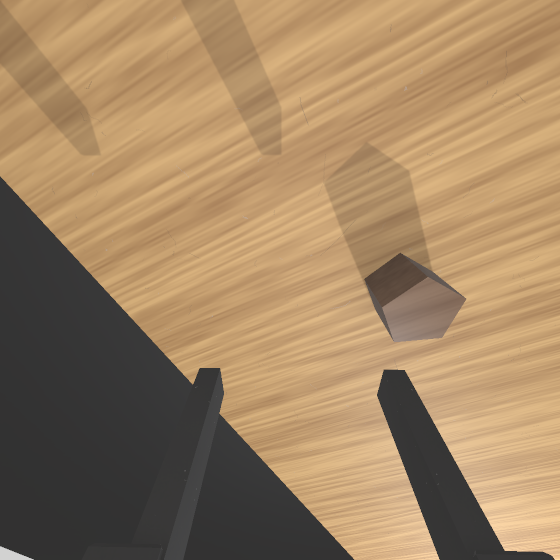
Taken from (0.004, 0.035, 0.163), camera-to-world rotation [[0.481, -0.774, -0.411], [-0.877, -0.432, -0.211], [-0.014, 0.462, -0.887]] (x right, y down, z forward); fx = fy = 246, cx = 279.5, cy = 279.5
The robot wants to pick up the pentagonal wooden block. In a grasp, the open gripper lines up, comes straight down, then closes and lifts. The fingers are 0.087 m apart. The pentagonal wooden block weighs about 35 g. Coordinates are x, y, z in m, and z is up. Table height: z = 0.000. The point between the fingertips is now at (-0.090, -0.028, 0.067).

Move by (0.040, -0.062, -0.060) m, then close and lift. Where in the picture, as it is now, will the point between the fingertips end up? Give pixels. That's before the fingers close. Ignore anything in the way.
(394, 311)

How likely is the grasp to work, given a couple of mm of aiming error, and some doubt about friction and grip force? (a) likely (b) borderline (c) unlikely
a

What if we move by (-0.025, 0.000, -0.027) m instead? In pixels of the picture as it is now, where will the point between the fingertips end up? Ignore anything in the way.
(279, 370)

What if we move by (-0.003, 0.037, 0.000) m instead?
(238, 359)

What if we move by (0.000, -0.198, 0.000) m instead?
(535, 475)

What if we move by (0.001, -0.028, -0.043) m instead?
(330, 344)

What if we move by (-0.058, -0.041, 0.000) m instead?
(308, 452)

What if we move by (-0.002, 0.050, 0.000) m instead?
(215, 349)

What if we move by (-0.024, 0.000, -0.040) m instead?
(281, 355)

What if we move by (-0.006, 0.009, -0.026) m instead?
(281, 348)
